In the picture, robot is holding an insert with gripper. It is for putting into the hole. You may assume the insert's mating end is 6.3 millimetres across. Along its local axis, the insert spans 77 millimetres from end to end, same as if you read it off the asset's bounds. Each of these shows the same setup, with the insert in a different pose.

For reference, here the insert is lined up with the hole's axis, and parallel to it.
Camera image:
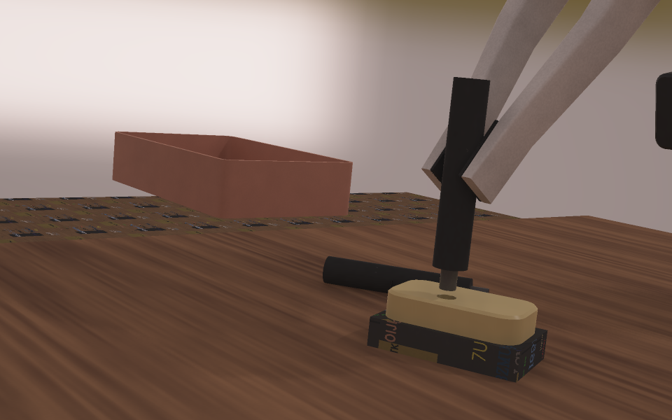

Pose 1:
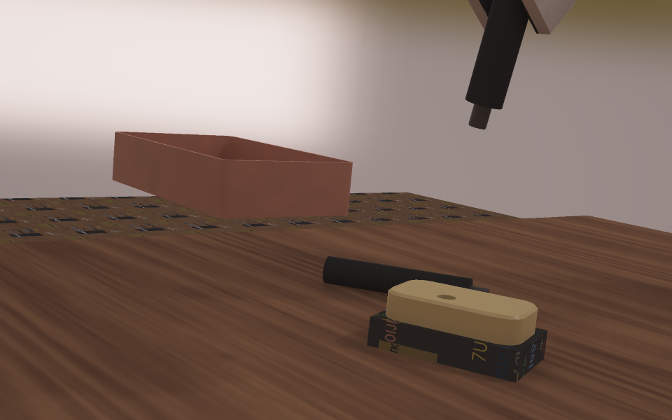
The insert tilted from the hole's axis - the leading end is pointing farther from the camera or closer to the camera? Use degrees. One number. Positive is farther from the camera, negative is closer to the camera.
8
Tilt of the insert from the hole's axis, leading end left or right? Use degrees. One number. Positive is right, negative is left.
-9
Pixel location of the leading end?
(476, 126)
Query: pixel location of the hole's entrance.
(446, 296)
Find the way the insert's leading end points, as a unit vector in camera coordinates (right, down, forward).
[-0.23, 0.93, 0.30]
